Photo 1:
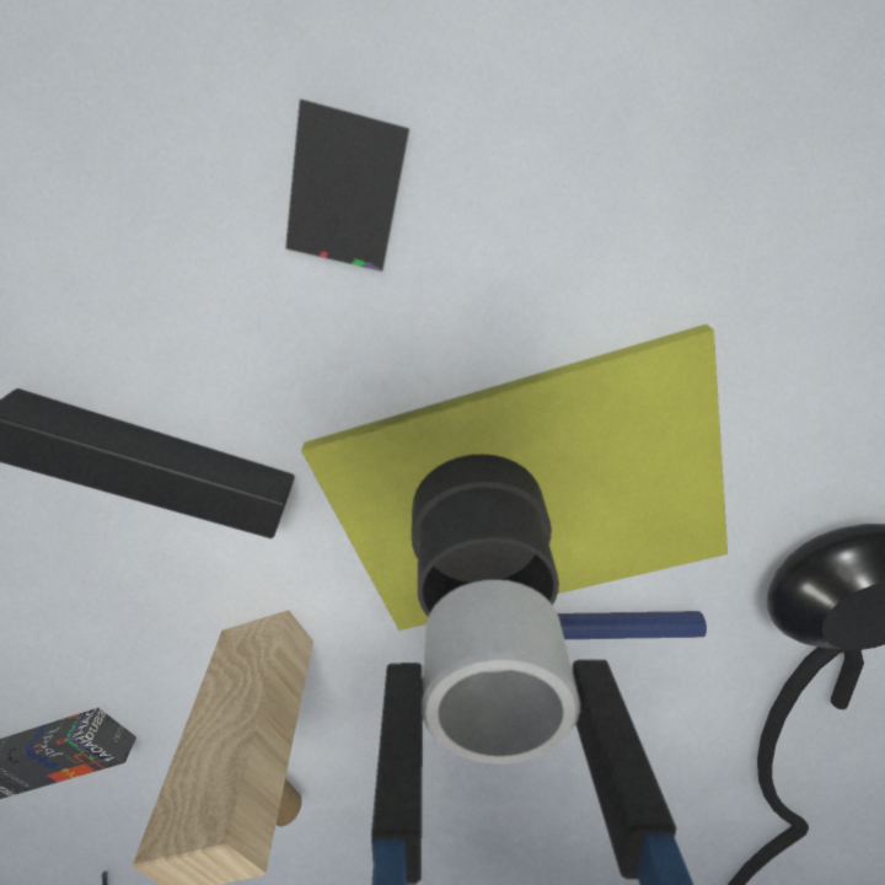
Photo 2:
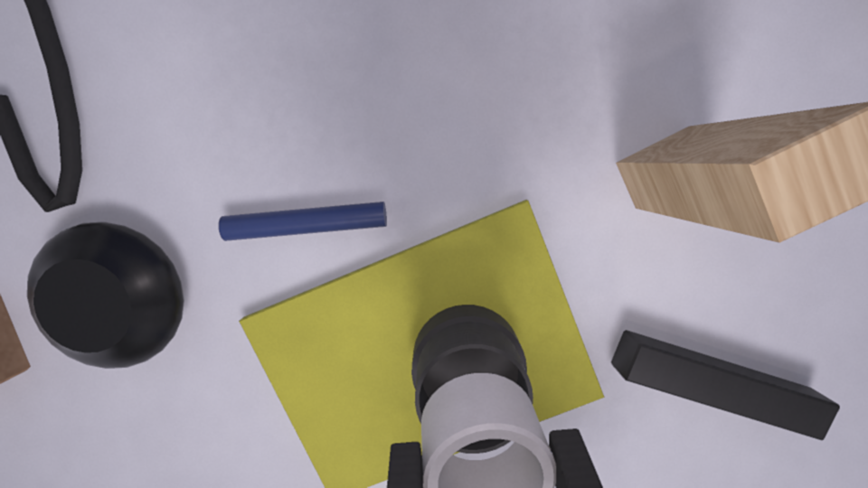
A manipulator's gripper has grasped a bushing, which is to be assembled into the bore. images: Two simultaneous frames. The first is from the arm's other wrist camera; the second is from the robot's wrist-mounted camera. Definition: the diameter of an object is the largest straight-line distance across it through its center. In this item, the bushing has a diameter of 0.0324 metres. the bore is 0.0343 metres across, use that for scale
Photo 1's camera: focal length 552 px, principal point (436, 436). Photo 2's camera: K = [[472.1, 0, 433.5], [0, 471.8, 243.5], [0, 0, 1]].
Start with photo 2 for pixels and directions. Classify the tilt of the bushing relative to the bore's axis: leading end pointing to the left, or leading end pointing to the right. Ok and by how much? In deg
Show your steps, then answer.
Leading end at (478, 423)
20 mm back along its center line: (489, 476)
If it were straight, that would be at (485, 468)
The difference has a component of 2.5 px to the right
At about 4.12 px/mm, that's 2.5 / 4.12 = 0.6 mm
Its rear end leans asin(0.6 / 20) = 2° that way, so its leading end points to the left
Final answer: left, 2°

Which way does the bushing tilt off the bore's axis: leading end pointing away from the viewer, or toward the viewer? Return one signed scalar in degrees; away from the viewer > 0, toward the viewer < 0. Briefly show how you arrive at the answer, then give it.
If it were straight, the bushing would be seen about 31° from end-on
It's seen about 38° from end-on
Its rear end leans 38 - 31 = 7° away from the viewer, so its leading end points toward the viewer
Final answer: -7

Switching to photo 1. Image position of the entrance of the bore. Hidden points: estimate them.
(488, 591)

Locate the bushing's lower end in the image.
(492, 633)

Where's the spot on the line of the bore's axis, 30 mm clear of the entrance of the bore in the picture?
(501, 698)

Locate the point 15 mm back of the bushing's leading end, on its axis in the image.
(497, 685)

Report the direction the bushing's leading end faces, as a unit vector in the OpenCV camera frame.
[0.02, -0.42, 0.91]

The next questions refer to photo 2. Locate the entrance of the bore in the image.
(473, 400)

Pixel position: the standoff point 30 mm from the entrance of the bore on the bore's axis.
(483, 460)

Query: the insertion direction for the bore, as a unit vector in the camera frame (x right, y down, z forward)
[0.00, -0.17, 0.98]

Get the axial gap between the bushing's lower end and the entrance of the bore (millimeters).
13.3 mm

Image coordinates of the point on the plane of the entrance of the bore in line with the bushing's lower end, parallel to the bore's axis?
(474, 399)

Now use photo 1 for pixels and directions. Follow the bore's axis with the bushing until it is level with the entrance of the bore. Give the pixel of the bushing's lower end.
(487, 591)
